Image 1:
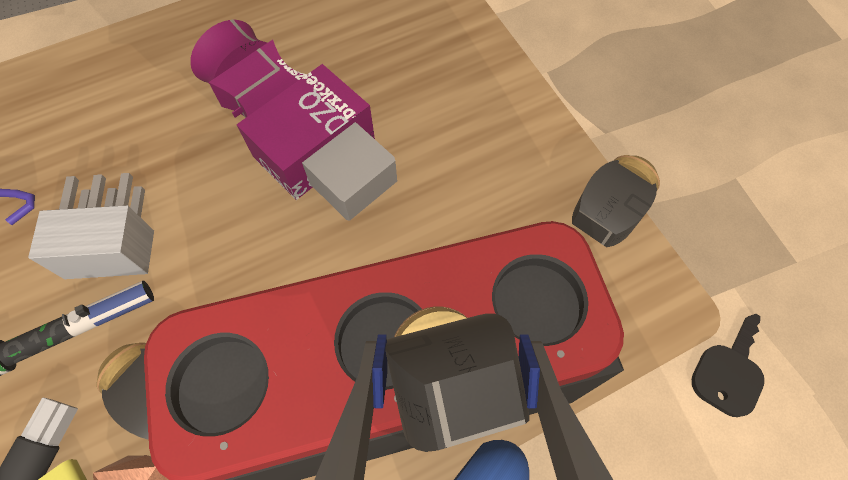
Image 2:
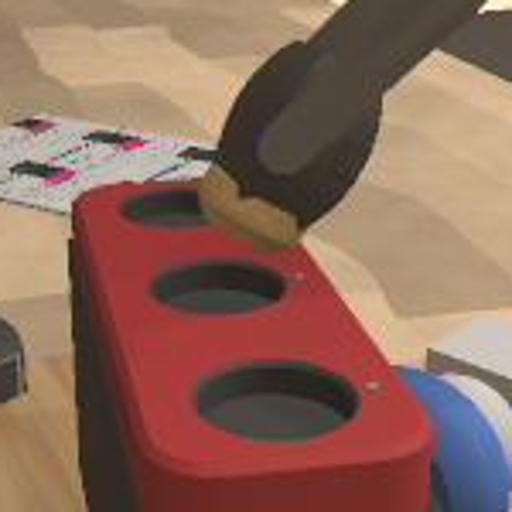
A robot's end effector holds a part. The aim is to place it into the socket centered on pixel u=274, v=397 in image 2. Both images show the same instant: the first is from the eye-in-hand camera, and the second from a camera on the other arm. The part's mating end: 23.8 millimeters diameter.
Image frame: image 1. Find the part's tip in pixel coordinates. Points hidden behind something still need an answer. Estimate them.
(432, 347)
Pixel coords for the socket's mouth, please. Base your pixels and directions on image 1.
(217, 382)
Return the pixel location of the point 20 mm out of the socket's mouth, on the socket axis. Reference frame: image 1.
(188, 367)
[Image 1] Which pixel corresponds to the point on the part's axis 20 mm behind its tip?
(451, 371)
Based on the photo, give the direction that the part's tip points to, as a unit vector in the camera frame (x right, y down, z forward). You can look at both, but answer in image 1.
[-0.20, -0.10, 0.97]
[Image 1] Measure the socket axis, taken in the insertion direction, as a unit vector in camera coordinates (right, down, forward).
[0.00, 0.41, 0.91]
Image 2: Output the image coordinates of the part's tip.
(237, 233)
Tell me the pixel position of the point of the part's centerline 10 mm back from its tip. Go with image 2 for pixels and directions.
(262, 191)
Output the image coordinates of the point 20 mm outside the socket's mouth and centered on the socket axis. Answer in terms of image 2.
(275, 285)
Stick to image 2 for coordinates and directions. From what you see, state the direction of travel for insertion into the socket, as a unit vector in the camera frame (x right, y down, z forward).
[0.03, 0.93, 0.37]
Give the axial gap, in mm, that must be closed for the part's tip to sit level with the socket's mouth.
5.8 mm
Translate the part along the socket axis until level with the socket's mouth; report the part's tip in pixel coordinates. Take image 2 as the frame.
(237, 259)
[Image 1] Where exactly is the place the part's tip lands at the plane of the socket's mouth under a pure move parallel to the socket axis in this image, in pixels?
(432, 352)
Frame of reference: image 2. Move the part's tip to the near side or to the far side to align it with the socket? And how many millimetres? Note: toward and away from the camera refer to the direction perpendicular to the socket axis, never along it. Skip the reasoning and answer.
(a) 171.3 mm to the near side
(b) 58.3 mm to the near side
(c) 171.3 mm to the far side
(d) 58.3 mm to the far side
b
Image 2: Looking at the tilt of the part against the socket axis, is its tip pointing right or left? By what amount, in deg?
30° left
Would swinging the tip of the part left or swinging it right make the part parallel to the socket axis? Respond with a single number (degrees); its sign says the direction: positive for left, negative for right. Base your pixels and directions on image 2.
-30
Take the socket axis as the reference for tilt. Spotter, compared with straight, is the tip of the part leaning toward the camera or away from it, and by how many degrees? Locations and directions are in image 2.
Toward the camera, 13°
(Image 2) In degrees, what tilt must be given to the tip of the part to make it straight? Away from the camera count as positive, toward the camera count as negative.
+13°
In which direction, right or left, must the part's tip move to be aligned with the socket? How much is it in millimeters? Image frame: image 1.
58.1 mm left
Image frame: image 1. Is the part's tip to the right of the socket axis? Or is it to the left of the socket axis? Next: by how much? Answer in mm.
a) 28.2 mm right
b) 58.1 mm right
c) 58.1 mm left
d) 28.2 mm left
b
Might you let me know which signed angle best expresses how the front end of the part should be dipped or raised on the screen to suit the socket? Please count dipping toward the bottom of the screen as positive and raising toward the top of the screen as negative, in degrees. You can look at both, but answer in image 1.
+29°
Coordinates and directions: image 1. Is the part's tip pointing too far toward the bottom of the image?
No
